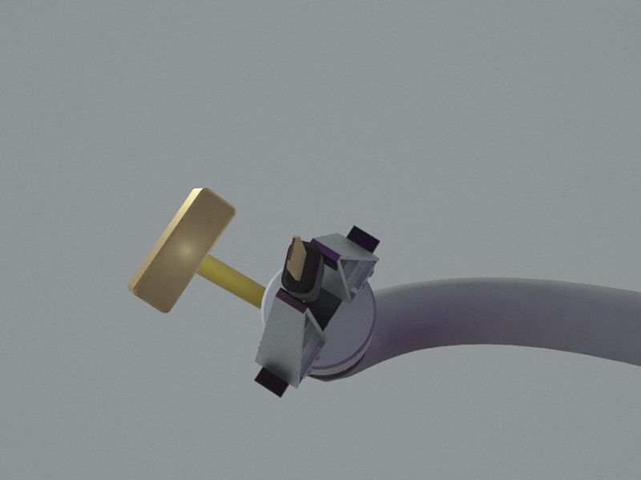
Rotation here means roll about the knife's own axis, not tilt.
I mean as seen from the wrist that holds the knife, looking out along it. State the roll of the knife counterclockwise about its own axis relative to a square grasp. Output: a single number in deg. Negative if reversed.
-19

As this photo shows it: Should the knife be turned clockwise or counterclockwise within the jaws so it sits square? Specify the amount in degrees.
clockwise, 19°

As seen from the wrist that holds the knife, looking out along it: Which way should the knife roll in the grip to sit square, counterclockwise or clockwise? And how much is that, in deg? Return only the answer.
counterclockwise, 19°

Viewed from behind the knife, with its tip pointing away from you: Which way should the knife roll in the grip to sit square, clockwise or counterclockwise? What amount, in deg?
counterclockwise, 19°
